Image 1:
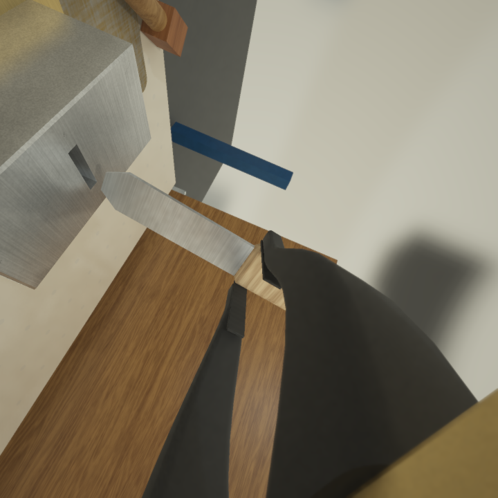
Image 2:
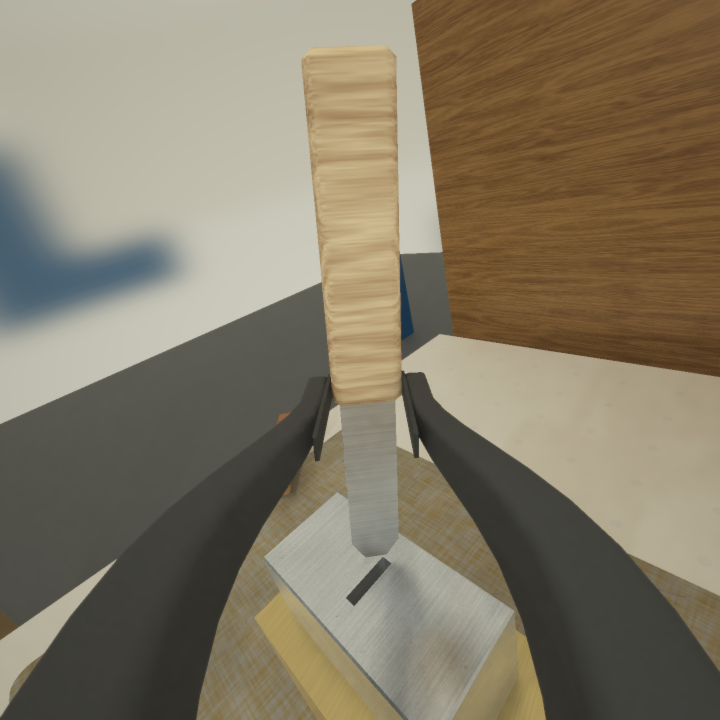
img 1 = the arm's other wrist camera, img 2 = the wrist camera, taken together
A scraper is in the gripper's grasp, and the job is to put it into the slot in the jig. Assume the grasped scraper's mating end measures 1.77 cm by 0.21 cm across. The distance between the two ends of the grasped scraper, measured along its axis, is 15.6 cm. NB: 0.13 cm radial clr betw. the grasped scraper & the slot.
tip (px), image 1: (104, 180)
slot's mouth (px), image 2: (369, 580)
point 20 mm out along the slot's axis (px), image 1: (133, 190)
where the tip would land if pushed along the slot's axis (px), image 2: (377, 561)
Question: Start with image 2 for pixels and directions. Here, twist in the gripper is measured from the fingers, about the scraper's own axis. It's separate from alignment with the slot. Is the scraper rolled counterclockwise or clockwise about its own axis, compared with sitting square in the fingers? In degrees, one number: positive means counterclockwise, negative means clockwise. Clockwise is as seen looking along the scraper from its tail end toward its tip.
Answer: 8
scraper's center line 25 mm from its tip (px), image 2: (373, 503)
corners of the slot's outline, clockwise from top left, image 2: (382, 556), (391, 563), (354, 606), (345, 597)
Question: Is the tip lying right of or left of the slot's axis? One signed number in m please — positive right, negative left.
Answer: 0.0054
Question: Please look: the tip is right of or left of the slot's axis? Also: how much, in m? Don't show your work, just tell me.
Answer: 0.0054 m right
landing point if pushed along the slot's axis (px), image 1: (95, 177)
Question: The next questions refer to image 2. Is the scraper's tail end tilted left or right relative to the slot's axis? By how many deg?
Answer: 11° right
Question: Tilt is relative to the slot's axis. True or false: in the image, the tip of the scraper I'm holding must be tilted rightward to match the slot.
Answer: True
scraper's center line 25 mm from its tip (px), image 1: (160, 213)
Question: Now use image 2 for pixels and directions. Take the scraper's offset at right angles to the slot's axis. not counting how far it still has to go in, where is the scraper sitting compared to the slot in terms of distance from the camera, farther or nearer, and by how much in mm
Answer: farther, 5.9 mm
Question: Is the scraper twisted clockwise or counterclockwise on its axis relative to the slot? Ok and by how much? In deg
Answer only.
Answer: 36° clockwise
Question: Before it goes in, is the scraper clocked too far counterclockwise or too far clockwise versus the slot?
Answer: clockwise
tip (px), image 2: (375, 554)
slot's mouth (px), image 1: (84, 169)
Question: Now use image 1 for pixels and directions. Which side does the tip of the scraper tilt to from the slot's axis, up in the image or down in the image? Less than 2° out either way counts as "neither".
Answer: up
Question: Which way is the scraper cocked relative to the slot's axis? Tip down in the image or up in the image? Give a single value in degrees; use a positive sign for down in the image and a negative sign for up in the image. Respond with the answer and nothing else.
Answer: -8
